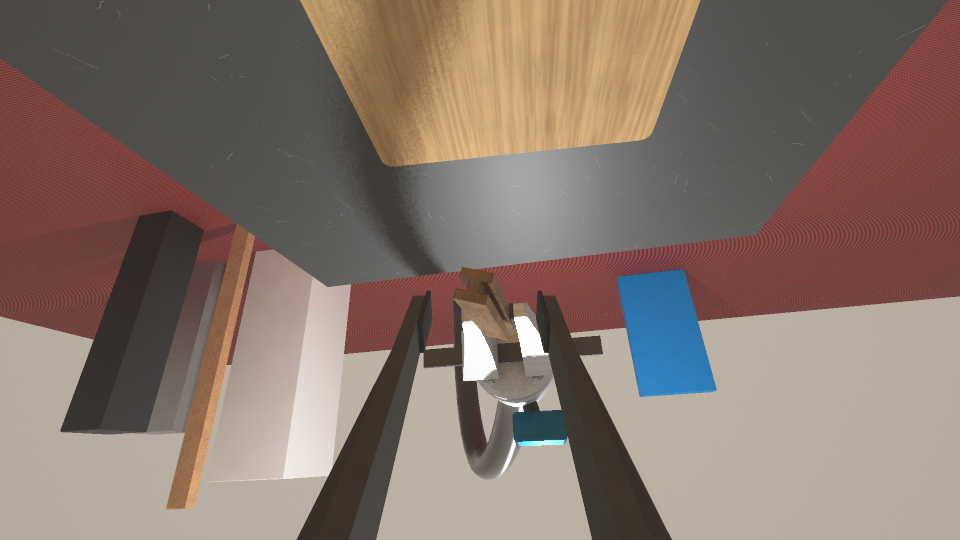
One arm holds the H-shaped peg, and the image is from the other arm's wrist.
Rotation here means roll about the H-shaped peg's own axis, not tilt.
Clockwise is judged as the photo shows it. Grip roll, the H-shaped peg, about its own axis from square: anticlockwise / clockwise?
Clockwise
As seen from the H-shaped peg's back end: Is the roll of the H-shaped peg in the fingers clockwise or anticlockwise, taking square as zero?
Anticlockwise
